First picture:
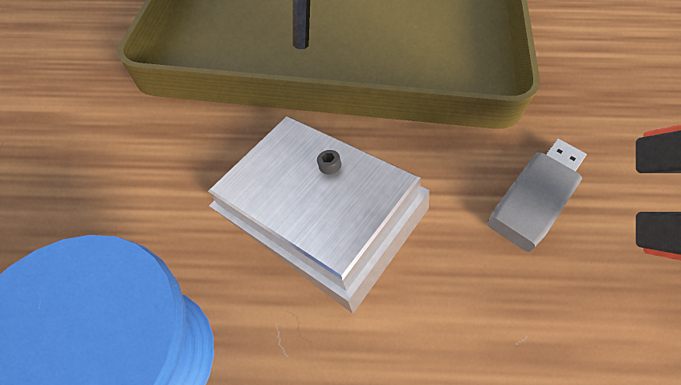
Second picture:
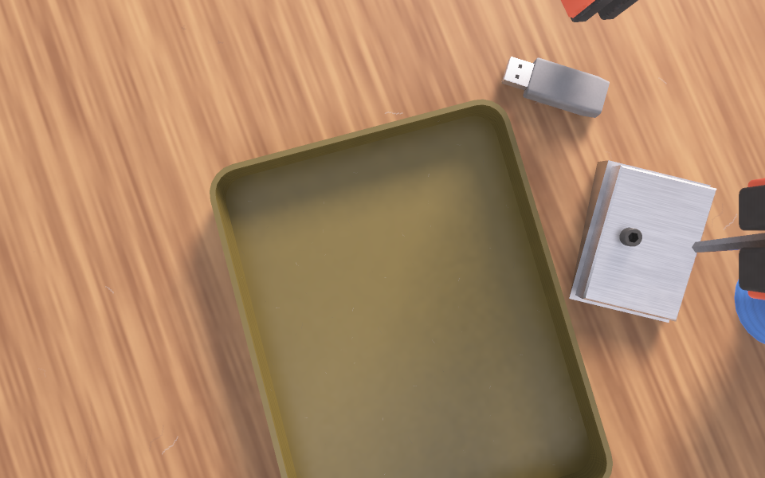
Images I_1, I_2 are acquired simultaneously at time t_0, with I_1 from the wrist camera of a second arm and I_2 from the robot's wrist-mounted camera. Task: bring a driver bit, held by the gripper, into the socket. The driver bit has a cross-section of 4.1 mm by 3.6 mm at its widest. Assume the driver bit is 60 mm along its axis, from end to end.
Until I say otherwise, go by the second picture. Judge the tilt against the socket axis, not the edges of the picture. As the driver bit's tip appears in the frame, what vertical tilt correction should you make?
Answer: Tip tilted up
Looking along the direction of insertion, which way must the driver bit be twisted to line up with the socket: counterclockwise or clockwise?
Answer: clockwise
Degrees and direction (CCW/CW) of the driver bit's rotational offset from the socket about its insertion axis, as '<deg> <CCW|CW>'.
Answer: 14 CCW
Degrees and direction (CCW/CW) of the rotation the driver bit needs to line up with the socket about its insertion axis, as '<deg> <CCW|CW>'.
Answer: 14 CW
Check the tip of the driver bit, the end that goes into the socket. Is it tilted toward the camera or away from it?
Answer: Away from it
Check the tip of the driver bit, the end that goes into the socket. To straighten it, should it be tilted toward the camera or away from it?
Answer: Toward the camera
